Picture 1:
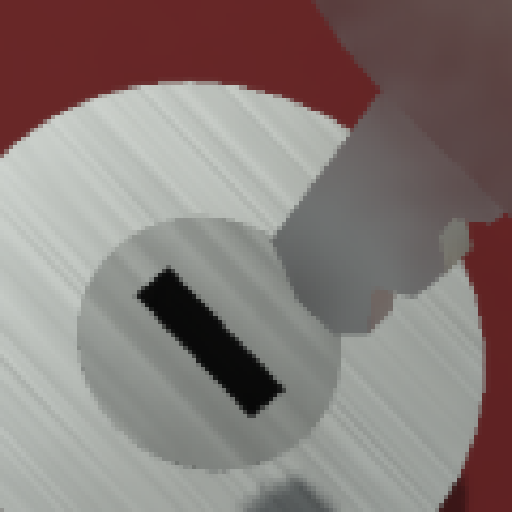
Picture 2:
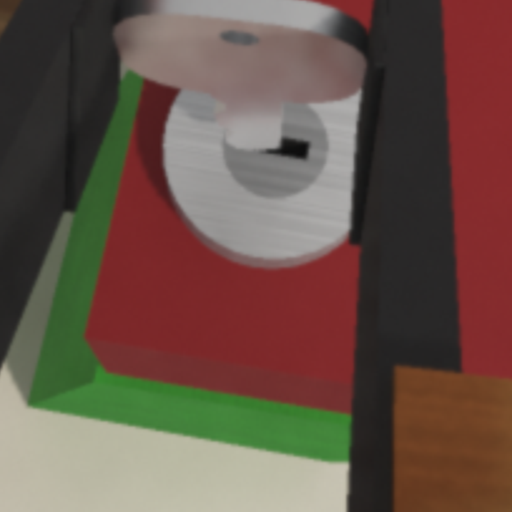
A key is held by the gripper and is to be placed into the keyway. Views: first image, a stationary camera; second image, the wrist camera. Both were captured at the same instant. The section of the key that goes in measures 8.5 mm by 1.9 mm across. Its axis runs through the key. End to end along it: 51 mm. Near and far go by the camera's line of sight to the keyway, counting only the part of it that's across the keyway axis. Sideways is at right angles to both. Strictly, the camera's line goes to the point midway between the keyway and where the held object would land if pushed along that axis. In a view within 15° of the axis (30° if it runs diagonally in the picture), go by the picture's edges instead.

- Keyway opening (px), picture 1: (209, 342)
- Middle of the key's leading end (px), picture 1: (326, 305)
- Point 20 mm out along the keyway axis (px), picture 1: (287, 208)
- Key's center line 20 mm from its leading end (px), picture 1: (433, 172)
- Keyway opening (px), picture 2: (275, 145)
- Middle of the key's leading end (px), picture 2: (247, 142)
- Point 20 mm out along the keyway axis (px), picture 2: (283, 103)
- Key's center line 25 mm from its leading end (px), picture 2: (244, 85)
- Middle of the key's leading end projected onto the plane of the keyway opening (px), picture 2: (245, 159)
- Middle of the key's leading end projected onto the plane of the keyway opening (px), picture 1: (290, 361)

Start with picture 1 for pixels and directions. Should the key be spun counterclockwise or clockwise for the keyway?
Clockwise

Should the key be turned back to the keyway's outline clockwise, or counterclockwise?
clockwise

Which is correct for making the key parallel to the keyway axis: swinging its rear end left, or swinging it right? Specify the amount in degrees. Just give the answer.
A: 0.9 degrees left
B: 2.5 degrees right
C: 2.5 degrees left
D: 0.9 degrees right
C

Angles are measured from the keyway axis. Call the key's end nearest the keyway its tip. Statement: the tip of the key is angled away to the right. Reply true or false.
false

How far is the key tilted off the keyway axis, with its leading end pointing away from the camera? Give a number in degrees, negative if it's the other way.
0.0

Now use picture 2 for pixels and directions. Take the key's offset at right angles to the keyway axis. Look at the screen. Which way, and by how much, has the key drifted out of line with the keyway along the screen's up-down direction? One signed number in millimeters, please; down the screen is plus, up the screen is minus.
+2 mm

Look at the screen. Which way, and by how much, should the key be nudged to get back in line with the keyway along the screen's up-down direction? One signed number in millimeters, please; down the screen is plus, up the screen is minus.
-2 mm
